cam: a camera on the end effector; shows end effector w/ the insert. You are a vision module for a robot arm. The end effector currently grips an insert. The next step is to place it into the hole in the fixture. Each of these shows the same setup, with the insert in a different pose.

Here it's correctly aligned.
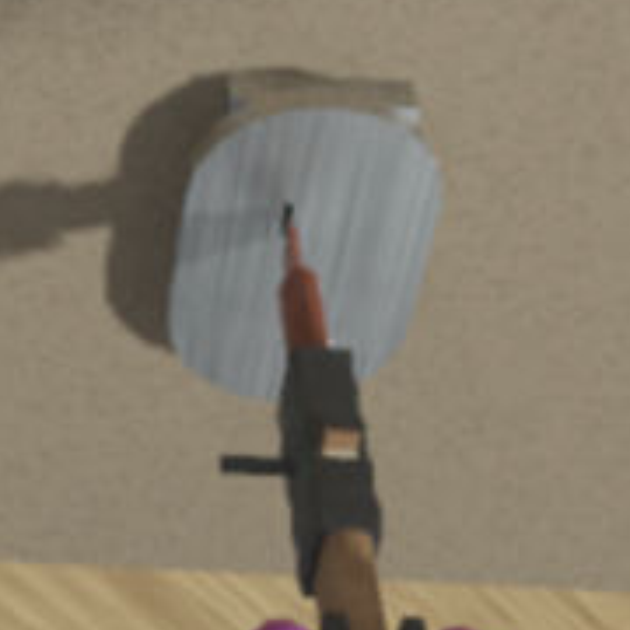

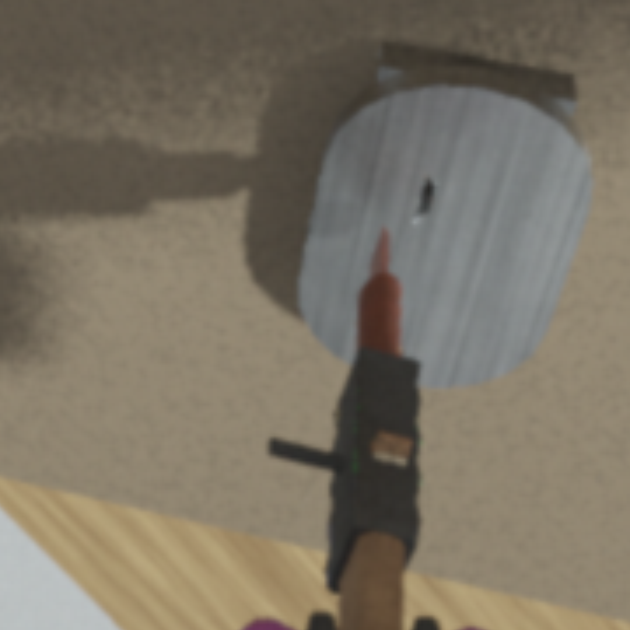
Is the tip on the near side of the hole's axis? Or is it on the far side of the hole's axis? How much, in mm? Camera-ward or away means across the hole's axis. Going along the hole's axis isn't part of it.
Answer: far side, 3.1 mm
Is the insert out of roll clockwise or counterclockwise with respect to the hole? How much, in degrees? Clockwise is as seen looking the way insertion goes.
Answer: clockwise, 5°
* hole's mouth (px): [426, 200]

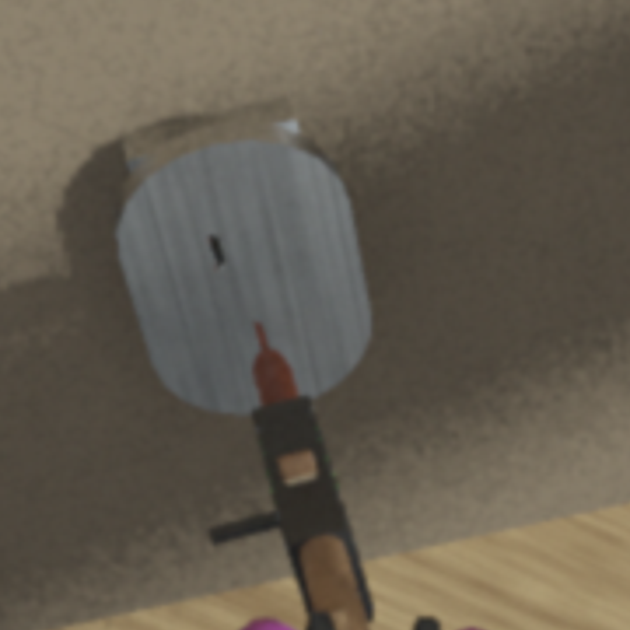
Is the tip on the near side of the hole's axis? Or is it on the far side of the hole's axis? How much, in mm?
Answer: far side, 2.1 mm
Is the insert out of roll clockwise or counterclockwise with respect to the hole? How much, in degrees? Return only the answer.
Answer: counterclockwise, 2°
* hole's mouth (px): [217, 252]

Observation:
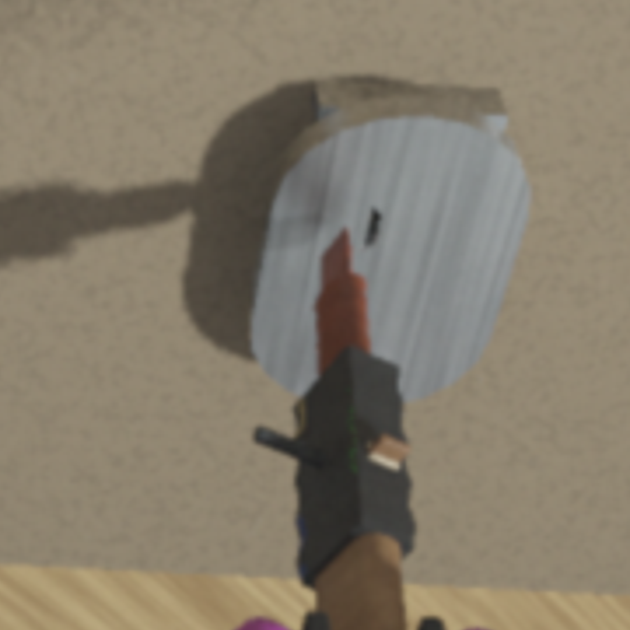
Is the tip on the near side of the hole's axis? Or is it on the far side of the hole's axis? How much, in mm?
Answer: near side, 1.2 mm
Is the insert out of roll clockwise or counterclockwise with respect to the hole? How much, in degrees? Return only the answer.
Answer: clockwise, 21°
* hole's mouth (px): [373, 229]

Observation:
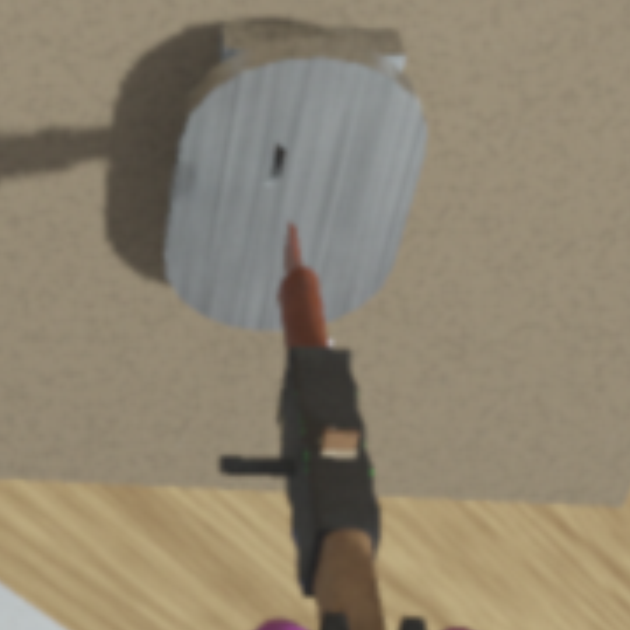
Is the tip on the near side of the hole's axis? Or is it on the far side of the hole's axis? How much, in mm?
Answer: 0.0 mm
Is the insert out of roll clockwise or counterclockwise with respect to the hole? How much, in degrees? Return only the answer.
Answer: counterclockwise, 1°
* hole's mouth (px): [277, 163]

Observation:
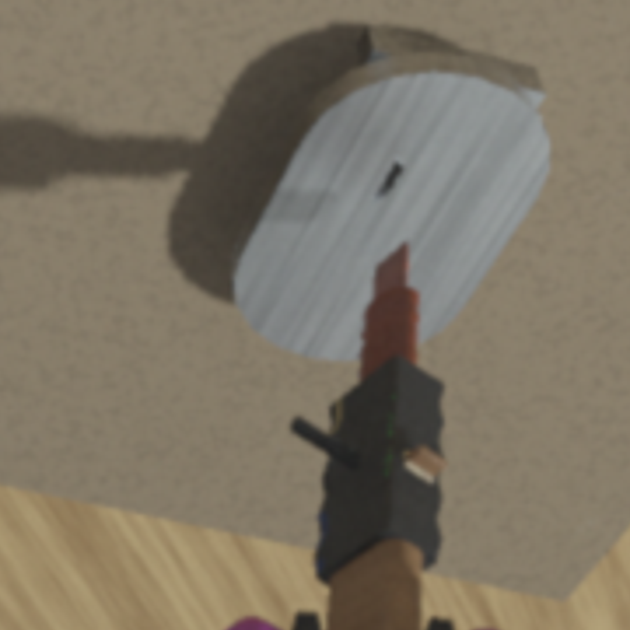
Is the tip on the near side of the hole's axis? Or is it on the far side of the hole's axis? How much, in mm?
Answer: far side, 3.5 mm
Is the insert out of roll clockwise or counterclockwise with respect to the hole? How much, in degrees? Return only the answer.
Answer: clockwise, 14°
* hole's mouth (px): [390, 181]

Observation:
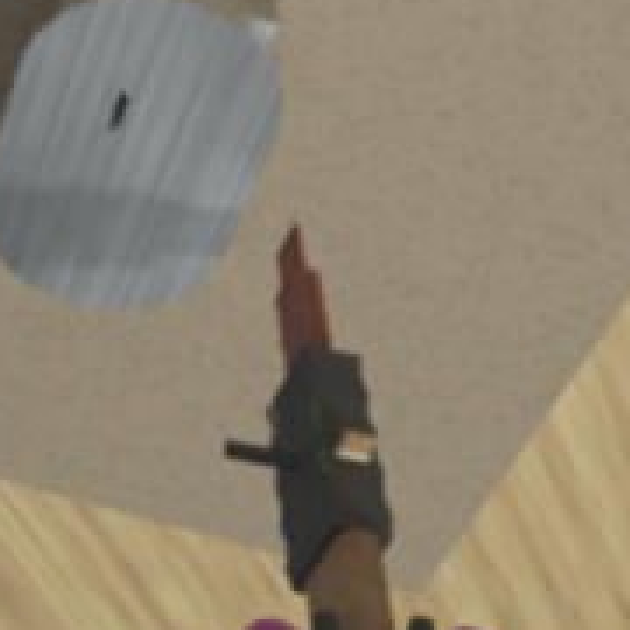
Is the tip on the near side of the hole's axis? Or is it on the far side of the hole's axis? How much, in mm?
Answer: far side, 13.7 mm
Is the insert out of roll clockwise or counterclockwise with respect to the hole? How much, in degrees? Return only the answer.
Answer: clockwise, 3°
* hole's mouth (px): [118, 113]

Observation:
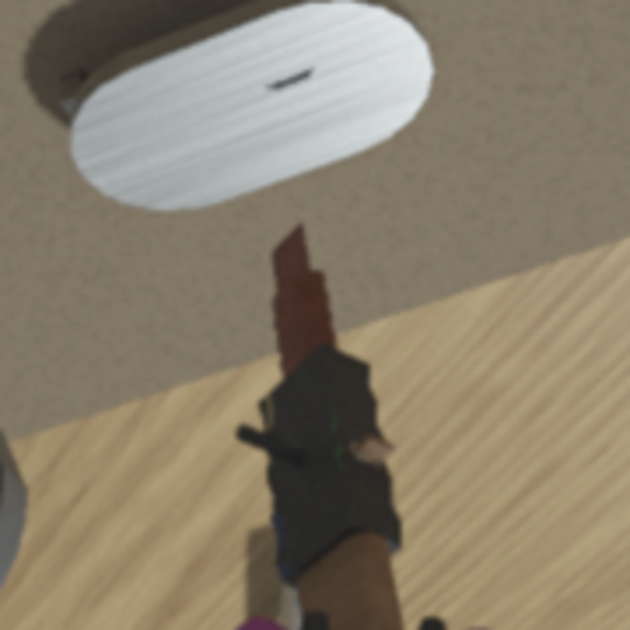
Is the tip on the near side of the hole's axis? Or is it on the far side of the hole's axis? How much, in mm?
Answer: near side, 2.5 mm
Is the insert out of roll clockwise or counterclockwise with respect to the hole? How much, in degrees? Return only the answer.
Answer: counterclockwise, 30°
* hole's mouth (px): [290, 80]
